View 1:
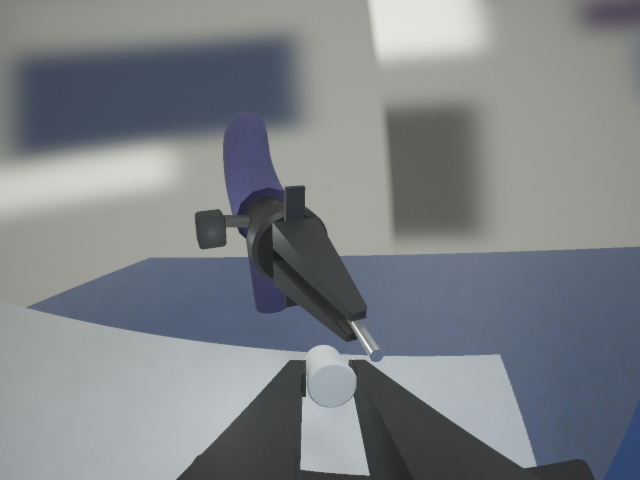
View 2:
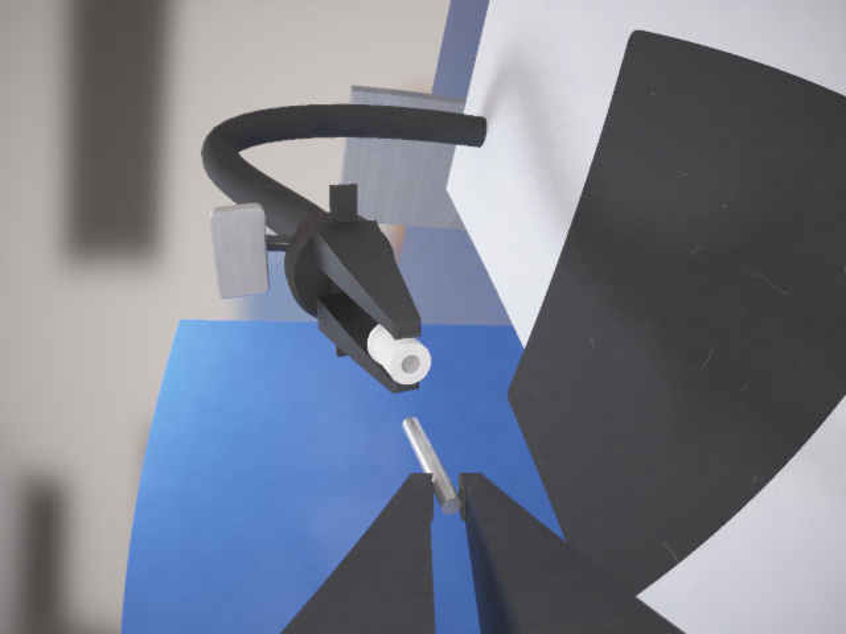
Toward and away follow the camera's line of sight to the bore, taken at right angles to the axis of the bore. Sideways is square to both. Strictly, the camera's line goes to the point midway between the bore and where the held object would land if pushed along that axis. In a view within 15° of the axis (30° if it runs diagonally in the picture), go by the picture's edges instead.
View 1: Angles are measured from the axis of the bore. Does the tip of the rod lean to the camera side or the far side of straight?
It leans to the far side, by 5°.

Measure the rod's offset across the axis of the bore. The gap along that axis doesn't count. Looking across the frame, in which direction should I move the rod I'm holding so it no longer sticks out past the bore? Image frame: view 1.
To the left.

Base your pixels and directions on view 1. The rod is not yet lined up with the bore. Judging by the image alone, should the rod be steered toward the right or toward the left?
Toward the left

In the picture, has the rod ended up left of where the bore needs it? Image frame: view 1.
No

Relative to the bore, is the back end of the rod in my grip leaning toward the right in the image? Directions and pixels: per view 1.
Yes

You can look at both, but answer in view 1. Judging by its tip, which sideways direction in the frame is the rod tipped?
Left
